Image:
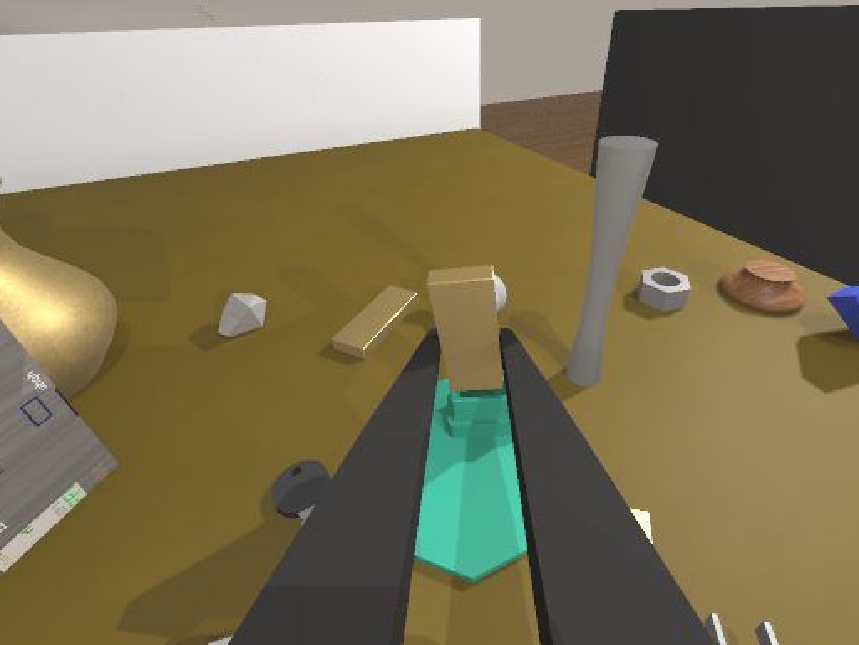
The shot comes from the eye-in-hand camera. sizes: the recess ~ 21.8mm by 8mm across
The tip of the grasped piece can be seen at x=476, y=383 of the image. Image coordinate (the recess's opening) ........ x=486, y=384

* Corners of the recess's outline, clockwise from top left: x=459, y=378, x=512, y=376, x=515, y=391, x=460, y=393
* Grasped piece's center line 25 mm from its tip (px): x=470, y=341
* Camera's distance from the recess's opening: 17.3 cm
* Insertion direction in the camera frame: [0.02, 0.83, 0.56]
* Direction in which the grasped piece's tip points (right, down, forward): [0.12, 0.75, 0.65]
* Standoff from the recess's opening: 1.4 mm
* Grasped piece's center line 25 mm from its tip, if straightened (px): x=476, y=335
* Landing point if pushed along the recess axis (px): x=476, y=385
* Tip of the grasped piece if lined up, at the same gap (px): x=487, y=382
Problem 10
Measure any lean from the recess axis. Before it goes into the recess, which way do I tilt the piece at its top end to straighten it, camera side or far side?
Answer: Far side
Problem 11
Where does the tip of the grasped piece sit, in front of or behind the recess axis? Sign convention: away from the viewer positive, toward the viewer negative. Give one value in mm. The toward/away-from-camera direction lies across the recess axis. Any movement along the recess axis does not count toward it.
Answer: -0.5
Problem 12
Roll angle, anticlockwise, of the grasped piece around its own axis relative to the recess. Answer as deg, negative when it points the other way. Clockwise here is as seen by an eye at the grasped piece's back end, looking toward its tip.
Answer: -3
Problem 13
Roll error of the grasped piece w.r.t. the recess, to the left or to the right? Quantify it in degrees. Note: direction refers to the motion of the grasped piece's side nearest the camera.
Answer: 3 degrees left
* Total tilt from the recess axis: 8 degrees
